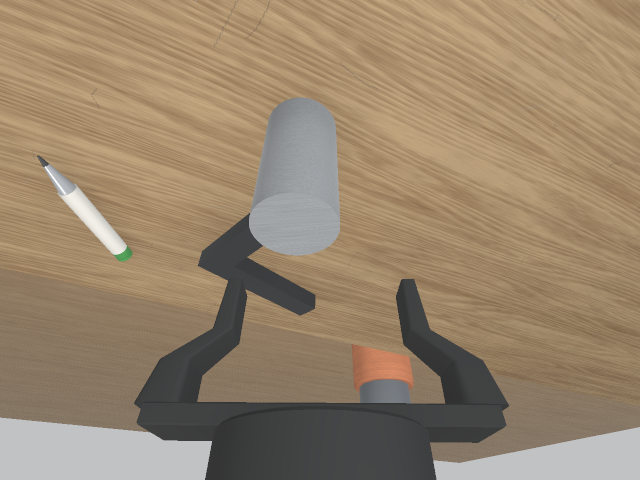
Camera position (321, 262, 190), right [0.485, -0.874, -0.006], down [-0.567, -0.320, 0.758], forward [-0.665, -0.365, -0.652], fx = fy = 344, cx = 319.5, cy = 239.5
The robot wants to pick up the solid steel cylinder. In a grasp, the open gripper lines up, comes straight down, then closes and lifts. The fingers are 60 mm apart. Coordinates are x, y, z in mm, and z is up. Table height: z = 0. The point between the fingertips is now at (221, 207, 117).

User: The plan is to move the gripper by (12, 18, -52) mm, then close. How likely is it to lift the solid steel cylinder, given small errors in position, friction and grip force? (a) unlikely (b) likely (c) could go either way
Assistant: a

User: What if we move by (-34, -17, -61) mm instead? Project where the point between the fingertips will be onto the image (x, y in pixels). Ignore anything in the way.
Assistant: (318, 236)

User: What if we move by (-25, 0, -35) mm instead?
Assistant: (296, 253)

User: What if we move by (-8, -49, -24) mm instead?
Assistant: (398, 281)

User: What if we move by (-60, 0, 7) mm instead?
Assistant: (262, 358)
